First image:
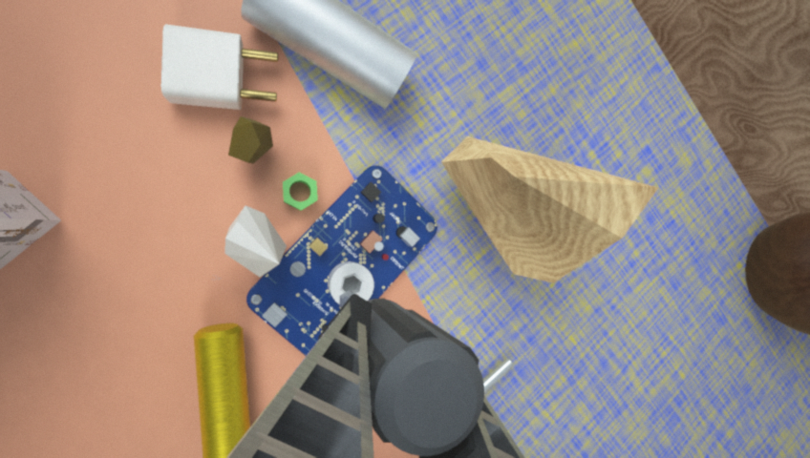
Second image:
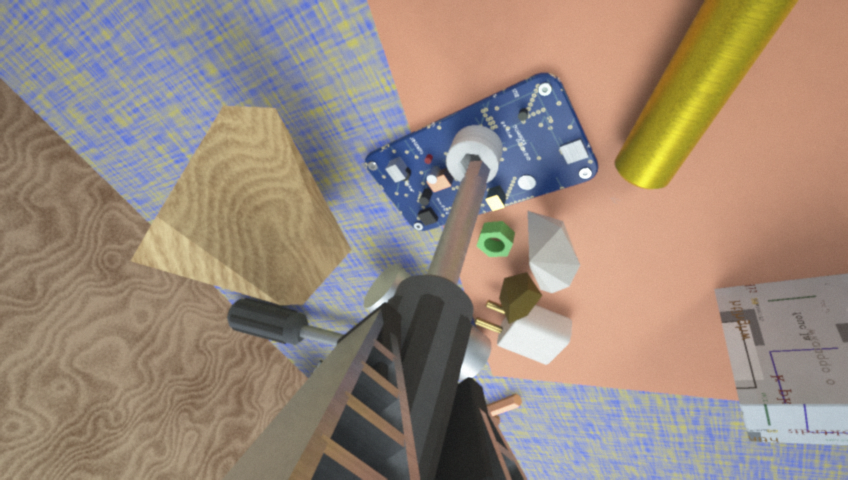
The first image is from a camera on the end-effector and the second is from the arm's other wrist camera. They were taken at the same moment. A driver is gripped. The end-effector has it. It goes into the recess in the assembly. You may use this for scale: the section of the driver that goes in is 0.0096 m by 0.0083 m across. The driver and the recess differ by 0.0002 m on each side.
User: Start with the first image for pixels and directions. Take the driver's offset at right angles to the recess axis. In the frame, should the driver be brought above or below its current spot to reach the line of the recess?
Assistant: Above
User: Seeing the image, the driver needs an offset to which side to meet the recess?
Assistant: The right
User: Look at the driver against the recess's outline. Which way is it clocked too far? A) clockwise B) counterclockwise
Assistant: B
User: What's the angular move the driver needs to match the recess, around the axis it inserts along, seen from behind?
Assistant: 12 degrees clockwise
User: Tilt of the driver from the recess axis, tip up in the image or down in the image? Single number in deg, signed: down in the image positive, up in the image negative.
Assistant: 0
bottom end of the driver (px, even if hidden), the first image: [348, 300]
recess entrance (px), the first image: [352, 285]
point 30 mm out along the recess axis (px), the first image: [363, 295]
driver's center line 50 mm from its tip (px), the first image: [368, 323]
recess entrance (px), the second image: [471, 164]
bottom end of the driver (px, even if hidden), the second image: [478, 169]
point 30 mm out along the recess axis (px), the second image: [454, 211]
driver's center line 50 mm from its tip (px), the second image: [447, 262]
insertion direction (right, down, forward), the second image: [0.28, -0.68, 0.68]
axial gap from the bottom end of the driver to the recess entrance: 8.8 mm
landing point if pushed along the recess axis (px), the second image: [482, 156]
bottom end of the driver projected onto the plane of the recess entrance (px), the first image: [345, 297]
